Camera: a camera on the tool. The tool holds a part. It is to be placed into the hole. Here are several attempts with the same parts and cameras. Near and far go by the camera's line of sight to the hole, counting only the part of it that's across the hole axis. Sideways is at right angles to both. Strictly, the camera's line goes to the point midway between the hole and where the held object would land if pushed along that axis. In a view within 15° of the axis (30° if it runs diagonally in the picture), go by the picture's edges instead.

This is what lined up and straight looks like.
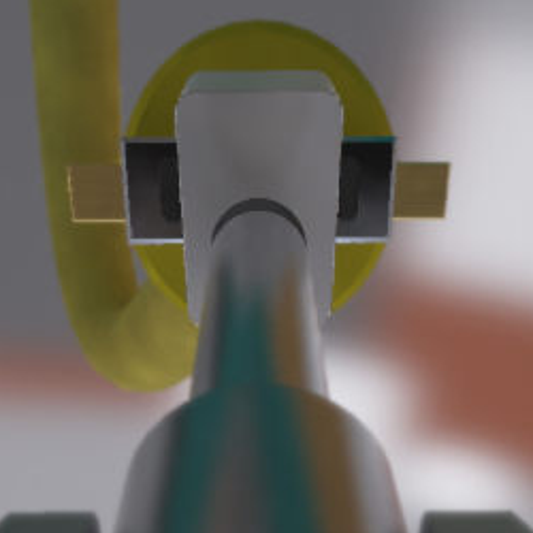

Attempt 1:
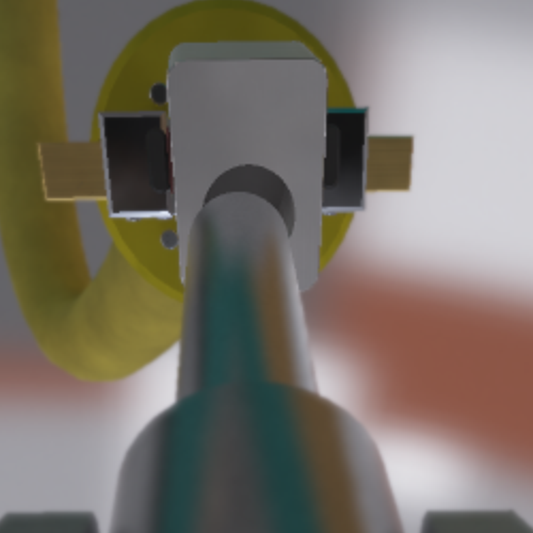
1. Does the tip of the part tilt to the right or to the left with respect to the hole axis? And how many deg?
2° right
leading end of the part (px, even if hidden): (238, 242)

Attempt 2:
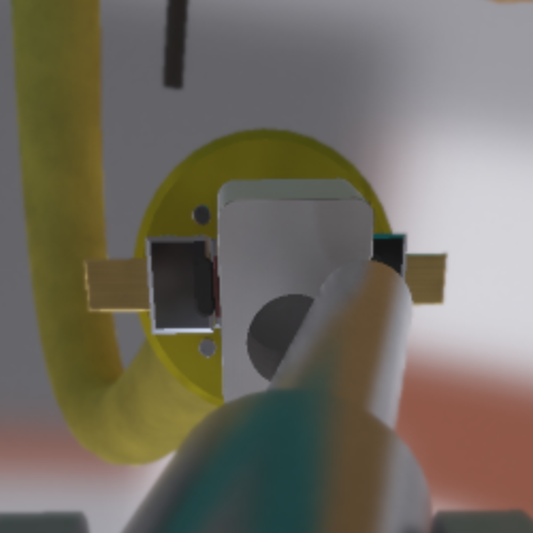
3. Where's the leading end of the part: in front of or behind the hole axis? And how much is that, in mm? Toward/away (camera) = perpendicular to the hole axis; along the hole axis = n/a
1.5 mm in front
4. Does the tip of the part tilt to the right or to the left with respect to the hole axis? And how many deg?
13° right
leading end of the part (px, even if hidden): (364, 308)

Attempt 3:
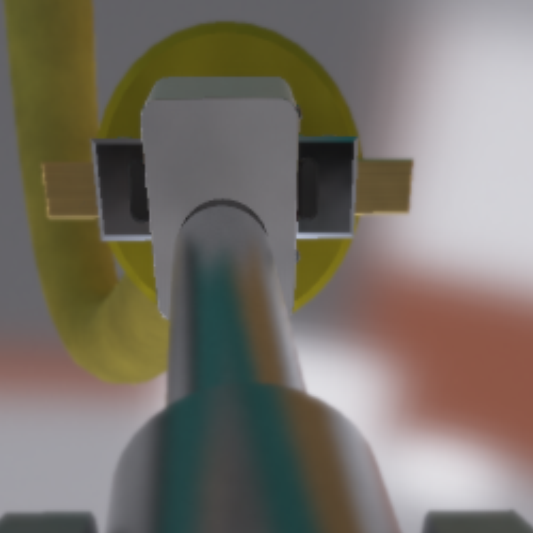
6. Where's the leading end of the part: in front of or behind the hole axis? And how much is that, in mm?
2.7 mm in front
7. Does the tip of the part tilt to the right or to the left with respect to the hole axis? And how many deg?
3° left
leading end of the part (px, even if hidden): (222, 255)

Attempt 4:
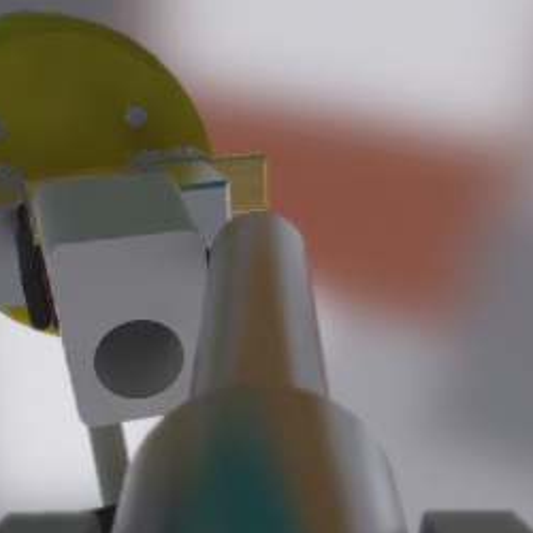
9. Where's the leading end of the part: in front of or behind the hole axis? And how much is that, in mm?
9.8 mm in front
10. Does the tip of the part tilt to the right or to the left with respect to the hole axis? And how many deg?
12° right
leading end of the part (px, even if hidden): (258, 260)

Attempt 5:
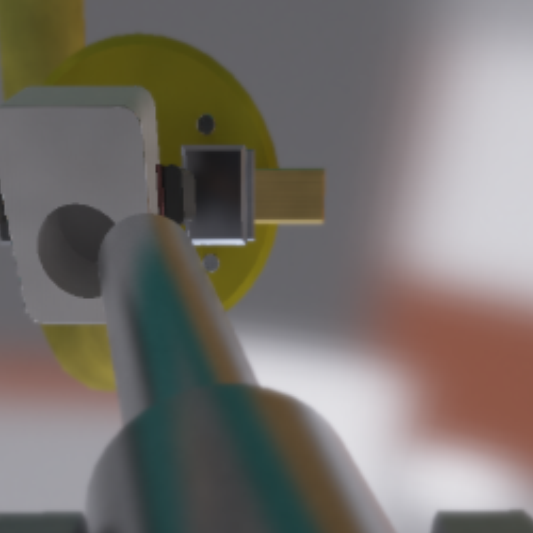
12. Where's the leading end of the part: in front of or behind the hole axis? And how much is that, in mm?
9.8 mm in front
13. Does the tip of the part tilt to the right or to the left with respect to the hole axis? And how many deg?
10° left
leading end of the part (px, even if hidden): (147, 263)

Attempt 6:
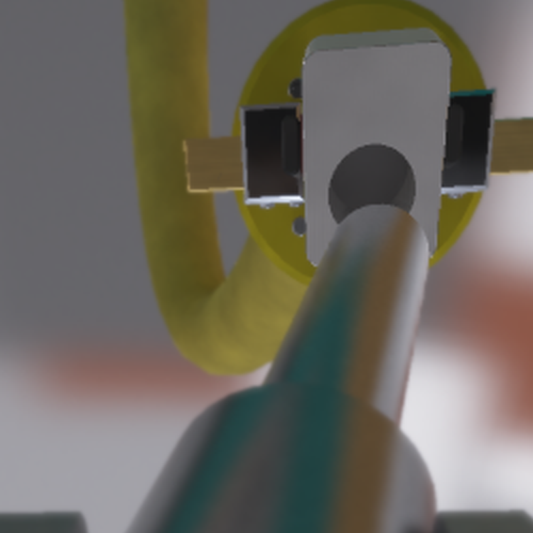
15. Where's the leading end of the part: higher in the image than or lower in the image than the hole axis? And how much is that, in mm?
1.6 mm lower
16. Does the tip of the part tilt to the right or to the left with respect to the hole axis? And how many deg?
8° right
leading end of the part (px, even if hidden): (378, 254)

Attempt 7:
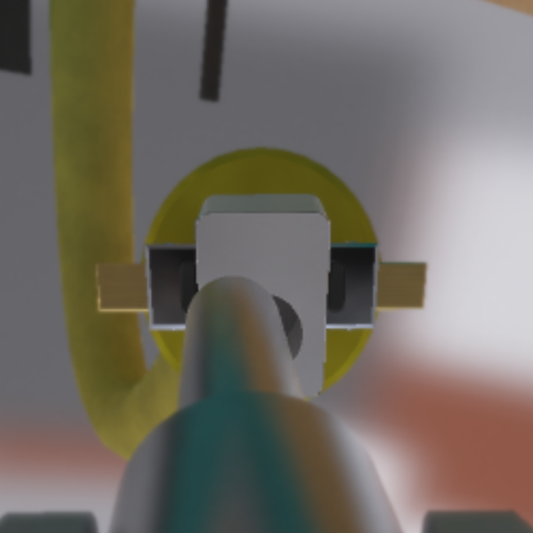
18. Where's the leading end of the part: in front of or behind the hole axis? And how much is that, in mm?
8.4 mm in front
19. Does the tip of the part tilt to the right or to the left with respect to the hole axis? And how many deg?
3° left
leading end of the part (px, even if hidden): (232, 322)
